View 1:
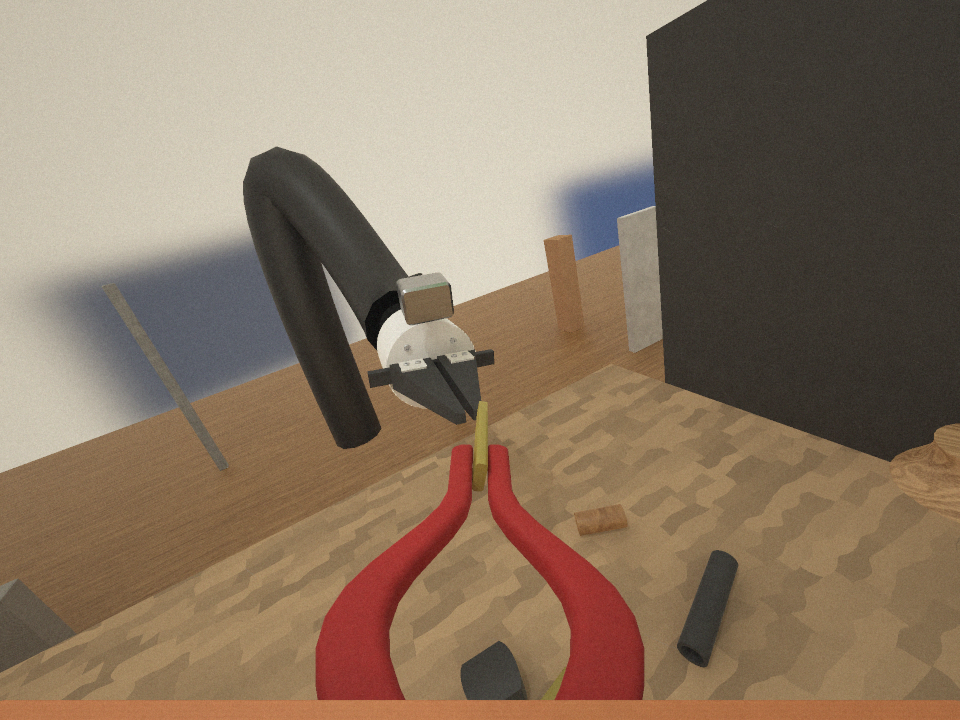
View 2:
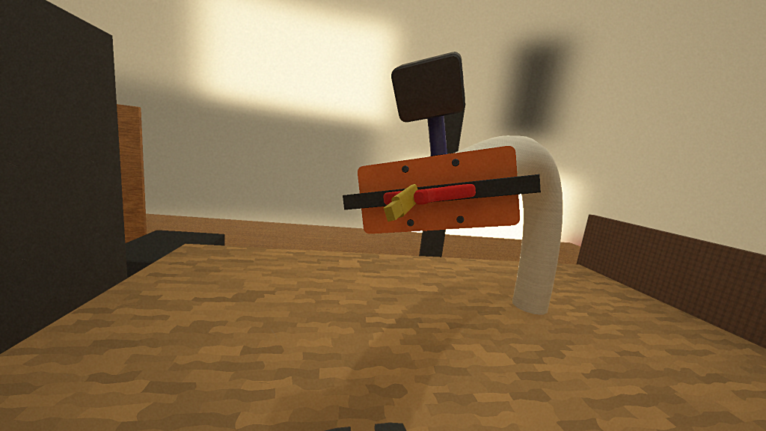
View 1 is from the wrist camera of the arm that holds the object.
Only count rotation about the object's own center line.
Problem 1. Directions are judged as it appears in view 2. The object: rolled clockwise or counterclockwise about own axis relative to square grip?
Counterclockwise

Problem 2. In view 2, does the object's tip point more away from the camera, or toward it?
Toward
